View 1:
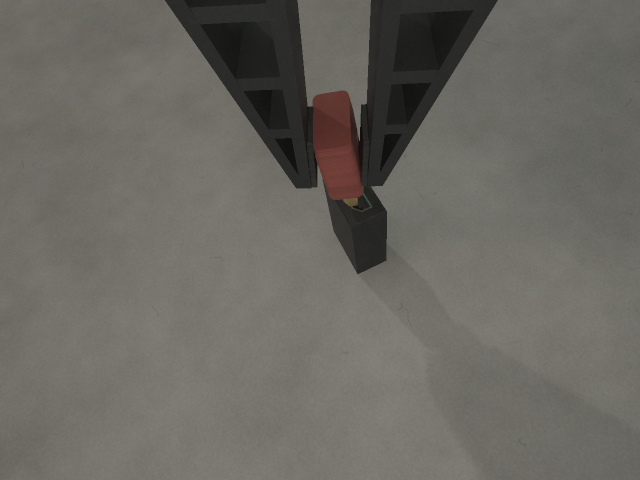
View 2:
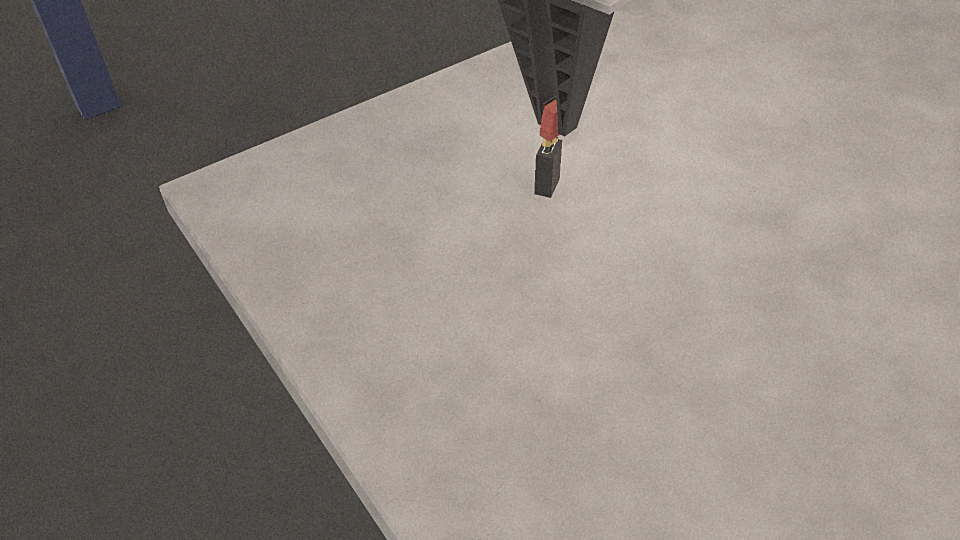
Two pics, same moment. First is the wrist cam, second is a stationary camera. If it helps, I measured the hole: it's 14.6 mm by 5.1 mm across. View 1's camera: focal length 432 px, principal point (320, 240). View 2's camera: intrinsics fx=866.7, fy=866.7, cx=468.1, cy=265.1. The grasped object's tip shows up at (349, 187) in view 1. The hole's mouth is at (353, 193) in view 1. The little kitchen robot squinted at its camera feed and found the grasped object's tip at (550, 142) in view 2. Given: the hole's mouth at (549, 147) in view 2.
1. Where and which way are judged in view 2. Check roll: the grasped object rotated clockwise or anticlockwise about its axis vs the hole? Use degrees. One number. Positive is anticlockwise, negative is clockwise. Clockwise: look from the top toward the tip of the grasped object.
-24.3

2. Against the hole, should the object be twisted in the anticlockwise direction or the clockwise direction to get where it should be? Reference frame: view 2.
anticlockwise

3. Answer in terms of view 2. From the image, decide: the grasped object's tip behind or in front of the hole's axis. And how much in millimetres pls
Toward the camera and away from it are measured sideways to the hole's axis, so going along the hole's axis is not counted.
in front, 0.3 mm

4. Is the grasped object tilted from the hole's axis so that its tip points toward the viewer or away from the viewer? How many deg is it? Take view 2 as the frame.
away, 0.8°

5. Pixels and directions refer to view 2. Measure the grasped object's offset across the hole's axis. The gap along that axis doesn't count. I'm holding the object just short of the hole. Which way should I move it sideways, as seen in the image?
Left.

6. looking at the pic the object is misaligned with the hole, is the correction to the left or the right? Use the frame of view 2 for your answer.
to the left

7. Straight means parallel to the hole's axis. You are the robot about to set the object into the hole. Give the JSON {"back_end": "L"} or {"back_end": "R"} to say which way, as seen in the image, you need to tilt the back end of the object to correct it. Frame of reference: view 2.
{"back_end": "L"}

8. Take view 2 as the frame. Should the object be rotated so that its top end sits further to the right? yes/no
no
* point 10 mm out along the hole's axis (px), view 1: (351, 175)
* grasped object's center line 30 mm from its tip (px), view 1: (333, 128)
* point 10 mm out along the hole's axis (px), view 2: (549, 136)
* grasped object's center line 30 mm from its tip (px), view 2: (556, 109)
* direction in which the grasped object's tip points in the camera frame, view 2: [-0.06, 0.67, 0.74]
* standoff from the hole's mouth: 4.1 mm
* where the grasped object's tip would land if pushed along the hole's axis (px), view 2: (550, 147)
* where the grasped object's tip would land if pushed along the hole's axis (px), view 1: (350, 194)

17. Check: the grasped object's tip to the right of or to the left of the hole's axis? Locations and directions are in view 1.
left

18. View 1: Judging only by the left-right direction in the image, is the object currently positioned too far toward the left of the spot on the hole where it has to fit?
Yes
